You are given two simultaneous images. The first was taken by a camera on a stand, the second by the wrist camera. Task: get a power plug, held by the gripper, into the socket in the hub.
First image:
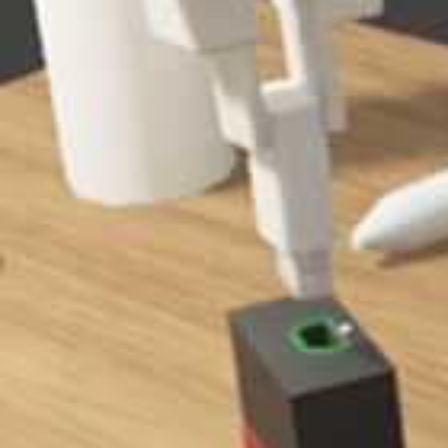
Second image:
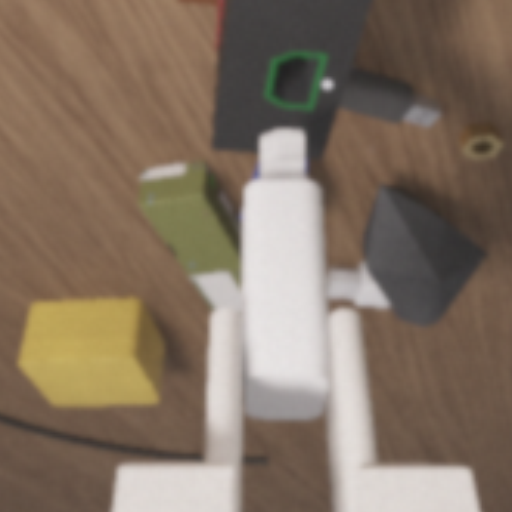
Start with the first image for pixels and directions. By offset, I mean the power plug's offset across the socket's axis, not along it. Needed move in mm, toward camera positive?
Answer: -5.0 mm
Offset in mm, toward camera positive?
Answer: 5.0 mm
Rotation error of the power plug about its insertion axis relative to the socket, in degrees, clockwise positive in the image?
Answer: -6
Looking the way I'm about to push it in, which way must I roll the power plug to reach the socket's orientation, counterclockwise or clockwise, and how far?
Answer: Clockwise, 6°.
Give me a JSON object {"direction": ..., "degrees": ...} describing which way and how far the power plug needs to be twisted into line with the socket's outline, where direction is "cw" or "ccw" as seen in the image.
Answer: {"direction": "cw", "degrees": 6}
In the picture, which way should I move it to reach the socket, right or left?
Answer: right
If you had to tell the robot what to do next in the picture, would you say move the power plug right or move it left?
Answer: I'd say move it right.
